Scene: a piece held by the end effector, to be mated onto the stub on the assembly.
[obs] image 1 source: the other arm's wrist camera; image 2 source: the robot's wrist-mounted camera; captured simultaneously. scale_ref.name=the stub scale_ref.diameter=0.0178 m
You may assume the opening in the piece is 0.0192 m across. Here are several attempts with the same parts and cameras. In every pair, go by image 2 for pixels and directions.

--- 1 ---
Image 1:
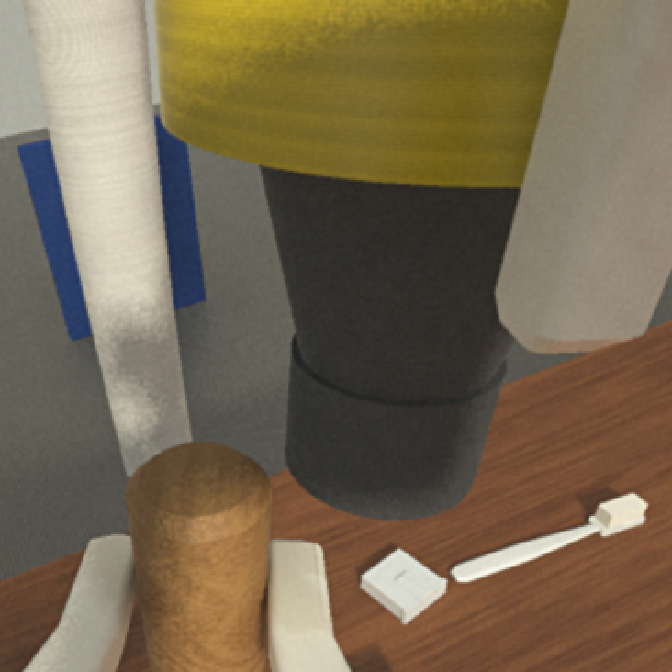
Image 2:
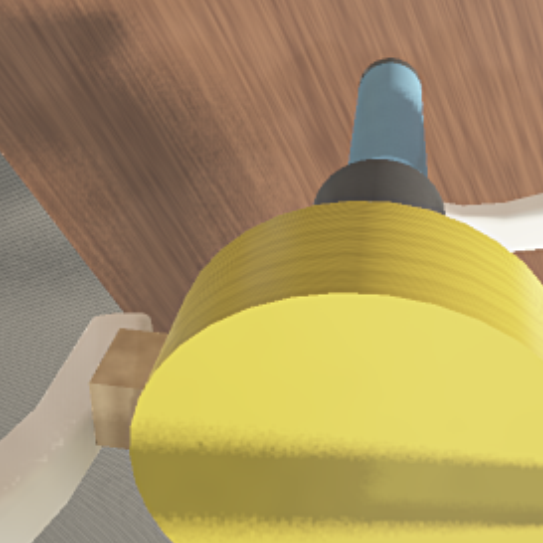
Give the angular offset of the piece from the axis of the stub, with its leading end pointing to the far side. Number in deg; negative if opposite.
+0.4
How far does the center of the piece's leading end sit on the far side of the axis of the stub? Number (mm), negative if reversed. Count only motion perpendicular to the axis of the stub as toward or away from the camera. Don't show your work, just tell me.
-21.6
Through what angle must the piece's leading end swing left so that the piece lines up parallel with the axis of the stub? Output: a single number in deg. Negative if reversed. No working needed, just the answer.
+0.6
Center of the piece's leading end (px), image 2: (378, 218)
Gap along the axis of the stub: 0.7 mm

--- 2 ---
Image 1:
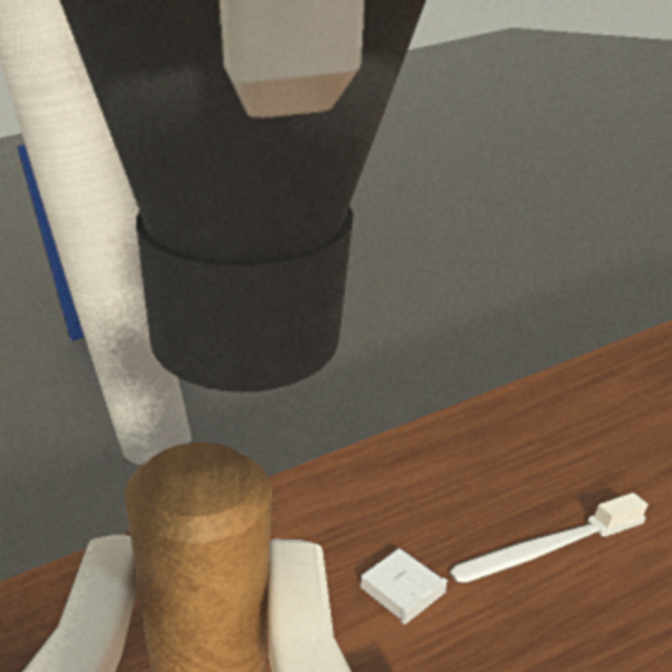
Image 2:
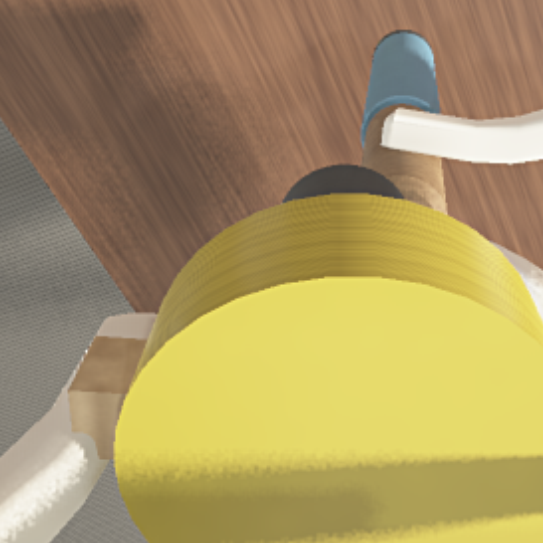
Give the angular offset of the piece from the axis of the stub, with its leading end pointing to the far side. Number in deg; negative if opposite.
-0.2
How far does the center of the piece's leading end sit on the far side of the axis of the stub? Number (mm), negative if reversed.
-5.6
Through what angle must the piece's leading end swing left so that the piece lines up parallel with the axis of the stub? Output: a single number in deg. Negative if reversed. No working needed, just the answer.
-5.2
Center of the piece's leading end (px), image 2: (343, 224)
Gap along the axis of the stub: 13.4 mm

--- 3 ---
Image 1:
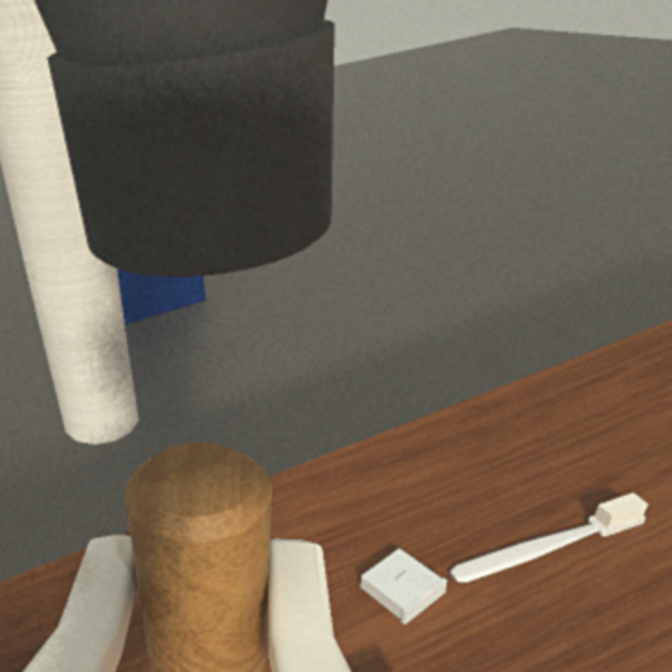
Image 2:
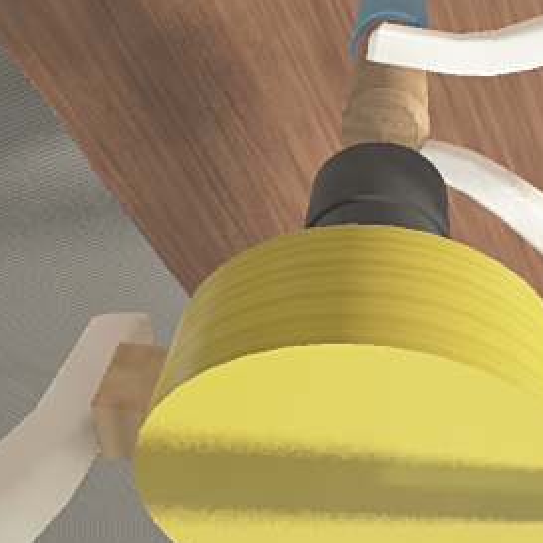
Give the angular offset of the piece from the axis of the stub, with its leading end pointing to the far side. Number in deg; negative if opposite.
-3.8
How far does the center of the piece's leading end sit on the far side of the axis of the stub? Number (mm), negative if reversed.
-2.3
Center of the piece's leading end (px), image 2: (378, 199)
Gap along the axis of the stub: 29.6 mm

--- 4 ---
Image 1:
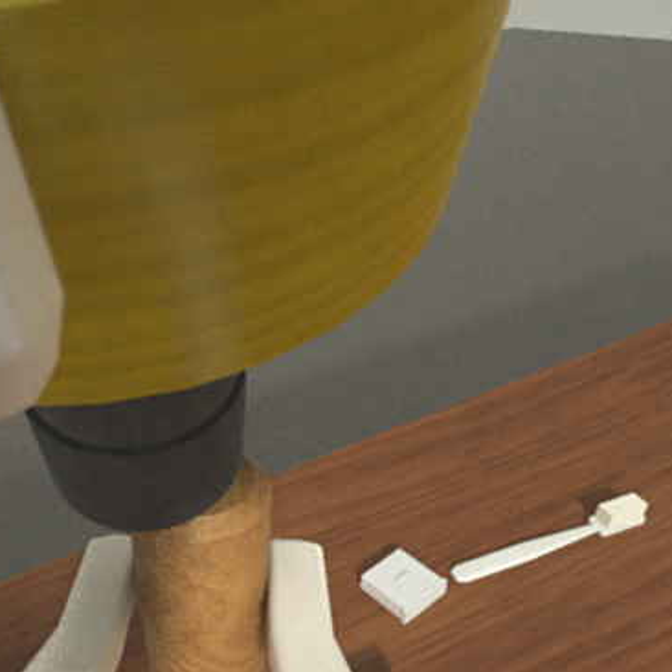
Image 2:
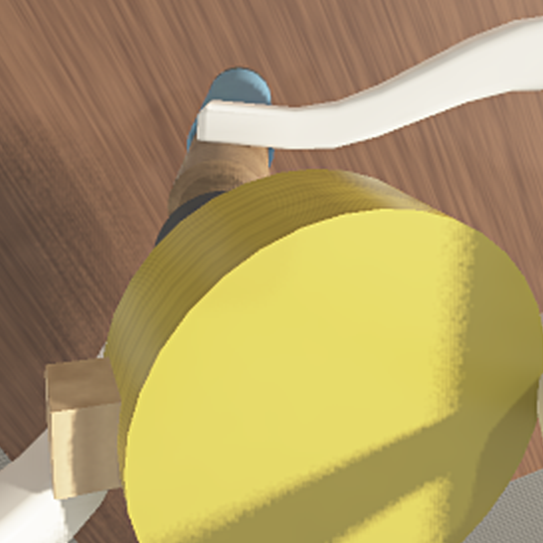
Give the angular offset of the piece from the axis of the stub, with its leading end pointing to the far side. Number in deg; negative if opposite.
+4.3
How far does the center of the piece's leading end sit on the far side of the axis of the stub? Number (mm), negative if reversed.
+5.5
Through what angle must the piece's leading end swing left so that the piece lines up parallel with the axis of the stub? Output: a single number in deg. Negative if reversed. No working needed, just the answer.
-17.9
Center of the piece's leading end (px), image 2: (219, 253)
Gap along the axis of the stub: 5.0 mm
